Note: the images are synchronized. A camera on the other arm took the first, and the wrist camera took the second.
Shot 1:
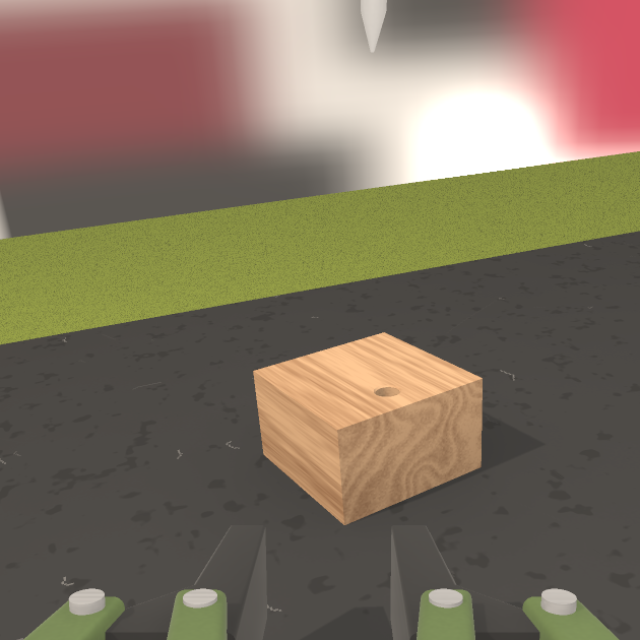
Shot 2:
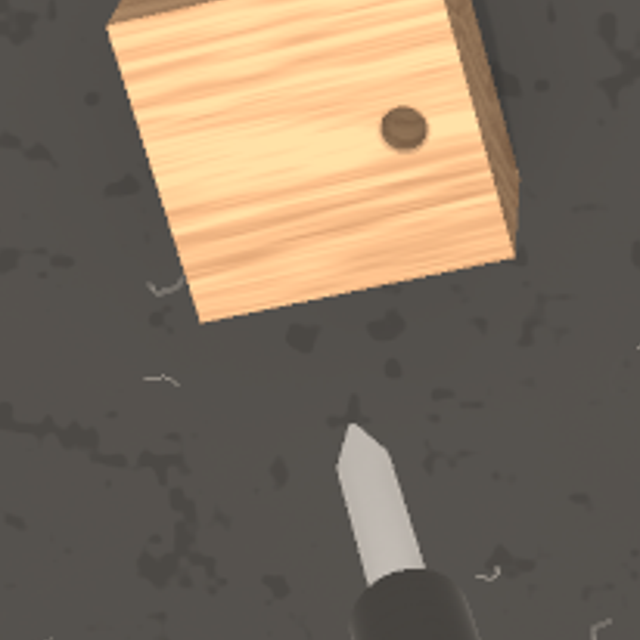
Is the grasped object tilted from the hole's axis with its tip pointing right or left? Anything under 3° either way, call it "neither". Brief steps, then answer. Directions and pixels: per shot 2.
Tip at (352, 426)
30 mm back along its center line: (402, 596)
If it were straight, that would be at (320, 597)
The difference has a component of 80.8 px right
At about 11.6 px/mm, that's 80.8 / 11.6 = 7.0 mm
Its rear end leans asin(7.0 / 30) = 13° that way, so its tip points left
Answer: Left
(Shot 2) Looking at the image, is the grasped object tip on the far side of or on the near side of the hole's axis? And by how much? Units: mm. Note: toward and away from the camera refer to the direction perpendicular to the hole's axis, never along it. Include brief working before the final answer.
Shot 2: tip at (352, 426), hole at (403, 129)
Shot 1: tip at (372, 51), hole at (387, 390)
Let g be the gap along the axis, d the offset away from shot 2's camera, and s the offset to the right in shot 2
s ≈ 0.6 mm
In shot 2 it looks 29.6 mm out along the axis: 0.38 g + 0.93 d = 29.6
In shot 1 it looks 69.6 mm out along the axis: 0.9 g - 0.07 d - 0.42 s = 69.6
Solving: g = 77.6 mm, d = 0.1 mm
Answer: 0.1 mm to the far side
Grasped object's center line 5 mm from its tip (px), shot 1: (373, 25)
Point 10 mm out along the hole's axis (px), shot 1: (385, 353)
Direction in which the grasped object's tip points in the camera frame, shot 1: [-0.01, 0.79, 0.62]
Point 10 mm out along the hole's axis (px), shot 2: (397, 159)
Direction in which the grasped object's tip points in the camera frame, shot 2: [-0.15, -0.30, 0.94]
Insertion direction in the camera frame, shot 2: [0.09, -0.30, 0.95]
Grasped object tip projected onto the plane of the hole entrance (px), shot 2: (407, 132)
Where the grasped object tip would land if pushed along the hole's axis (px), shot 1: (386, 391)
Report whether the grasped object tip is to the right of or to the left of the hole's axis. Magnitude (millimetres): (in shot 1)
0.1 mm left
